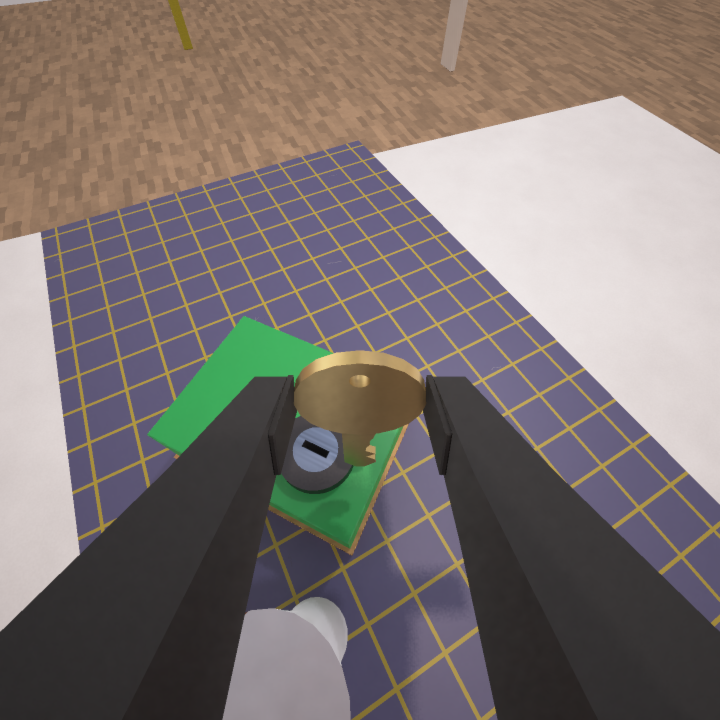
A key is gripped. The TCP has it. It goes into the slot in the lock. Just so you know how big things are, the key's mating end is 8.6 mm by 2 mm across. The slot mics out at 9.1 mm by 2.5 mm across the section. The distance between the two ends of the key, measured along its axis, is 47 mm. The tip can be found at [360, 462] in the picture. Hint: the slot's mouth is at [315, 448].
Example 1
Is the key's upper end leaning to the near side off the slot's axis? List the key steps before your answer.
Tip at [360, 462]
30 mm back along its center line: [360, 407]
If it were straight, that would be at [360, 425]
The difference has a component of 17.9 px to the far side
At about 4.44 px/mm, that's 17.9 / 4.44 = 4.0 mm
Its upper end leans asin(4.0 / 30) = 8° that way, so its tip points to the near side
Answer: No
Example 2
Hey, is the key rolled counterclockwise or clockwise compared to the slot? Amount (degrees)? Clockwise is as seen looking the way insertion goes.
26° counterclockwise
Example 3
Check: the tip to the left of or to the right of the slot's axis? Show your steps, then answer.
Tip at [360, 462], slot at [315, 448]
Gap along the axis ≈ 12.1 mm
Pushed straight in, it lands at [360, 473]
Its miss has a component of 39.3 px right
Scale that way ≈ 3.18 px/mm
Offset = 39.3 / 3.18 = 12.4 mm
Answer: Right
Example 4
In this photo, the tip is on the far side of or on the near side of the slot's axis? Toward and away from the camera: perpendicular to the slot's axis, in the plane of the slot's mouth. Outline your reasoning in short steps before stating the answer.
Tip at [360, 462], slot at [315, 448]
Gap along the axis ≈ 12.1 mm
Pushed straight in, it lands at [360, 473]
Its miss has a component of 33.1 px to the near side
Scale that way ≈ 3.16 px/mm
Offset = 33.1 / 3.16 = 10.5 mm
Answer: Near side
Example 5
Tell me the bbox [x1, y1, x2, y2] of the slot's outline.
[301, 439, 329, 458]
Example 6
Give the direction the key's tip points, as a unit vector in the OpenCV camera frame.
[0.00, 0.62, 0.78]
